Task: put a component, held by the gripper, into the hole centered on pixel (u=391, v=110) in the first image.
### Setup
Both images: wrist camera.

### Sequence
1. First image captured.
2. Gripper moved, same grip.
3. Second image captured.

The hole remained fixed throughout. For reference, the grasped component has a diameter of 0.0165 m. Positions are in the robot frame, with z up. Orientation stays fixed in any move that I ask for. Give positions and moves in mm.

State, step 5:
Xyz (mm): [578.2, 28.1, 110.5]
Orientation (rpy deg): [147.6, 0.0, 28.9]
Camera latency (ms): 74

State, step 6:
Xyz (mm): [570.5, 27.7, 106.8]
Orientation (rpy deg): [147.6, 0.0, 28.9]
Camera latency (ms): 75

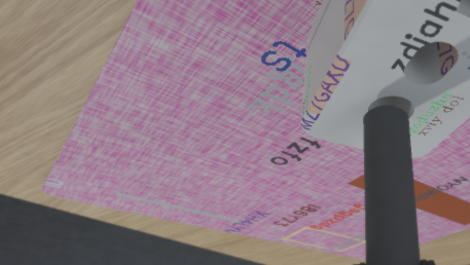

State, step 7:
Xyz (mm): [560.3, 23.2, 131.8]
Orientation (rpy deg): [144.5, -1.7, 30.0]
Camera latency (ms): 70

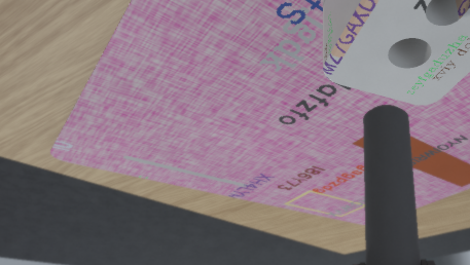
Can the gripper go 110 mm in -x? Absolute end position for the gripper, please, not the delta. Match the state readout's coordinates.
[450.3, 23.2, 131.8]
